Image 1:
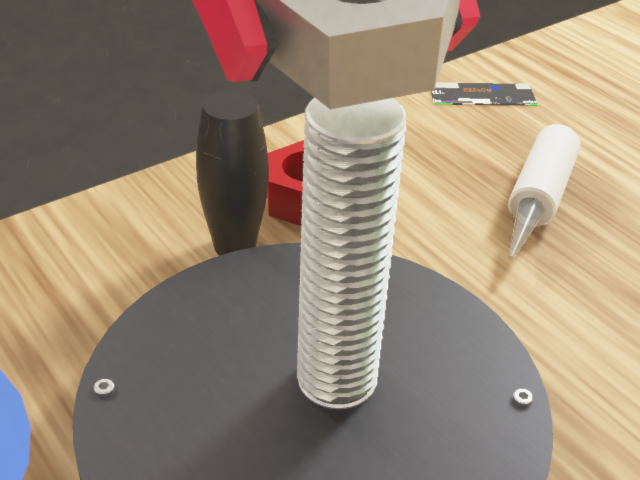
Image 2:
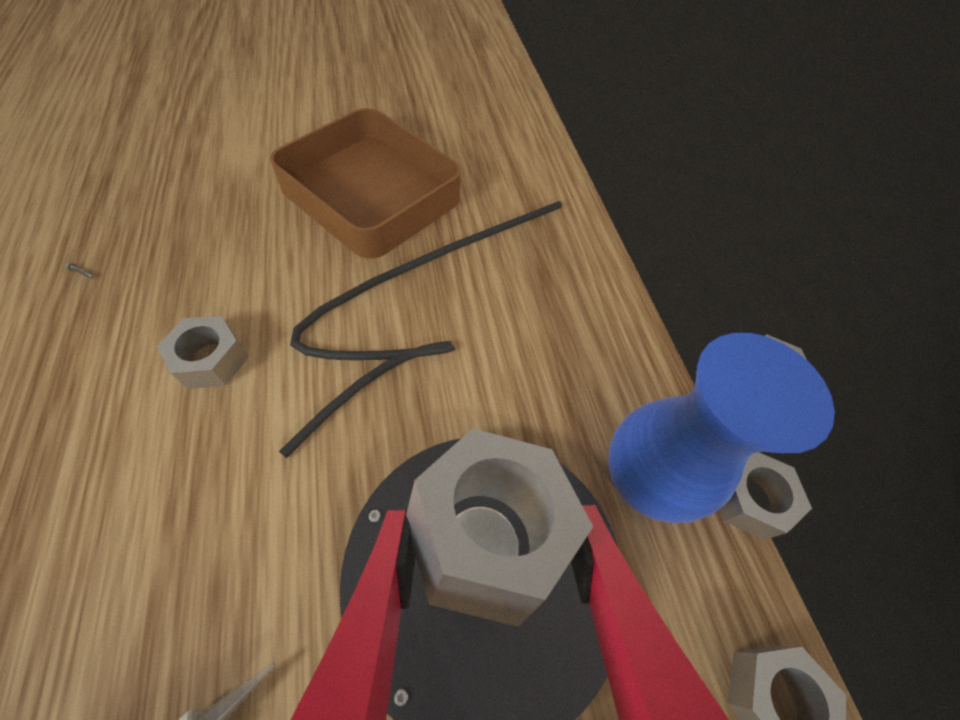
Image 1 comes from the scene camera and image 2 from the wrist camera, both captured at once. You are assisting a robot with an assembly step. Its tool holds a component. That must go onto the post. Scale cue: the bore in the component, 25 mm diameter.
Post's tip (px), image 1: [356, 111]
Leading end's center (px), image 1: [359, 36]
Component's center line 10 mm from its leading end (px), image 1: [360, 1]
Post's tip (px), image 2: [480, 545]
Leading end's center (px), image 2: [485, 538]
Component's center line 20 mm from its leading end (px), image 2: [504, 504]
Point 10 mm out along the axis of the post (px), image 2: [483, 539]
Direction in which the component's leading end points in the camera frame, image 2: [-0.22, 0.69, 0.69]
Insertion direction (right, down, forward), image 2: [-0.06, 0.51, 0.86]
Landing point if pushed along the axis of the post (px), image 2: [480, 549]
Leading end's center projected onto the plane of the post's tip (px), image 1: [354, 108]
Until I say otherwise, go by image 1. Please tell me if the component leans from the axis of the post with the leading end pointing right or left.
Right
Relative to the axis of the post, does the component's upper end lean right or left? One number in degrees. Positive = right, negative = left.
-2
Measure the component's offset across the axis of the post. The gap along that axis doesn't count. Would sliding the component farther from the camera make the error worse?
Yes
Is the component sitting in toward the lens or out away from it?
out
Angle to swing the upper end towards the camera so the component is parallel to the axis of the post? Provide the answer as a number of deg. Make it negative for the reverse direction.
-16
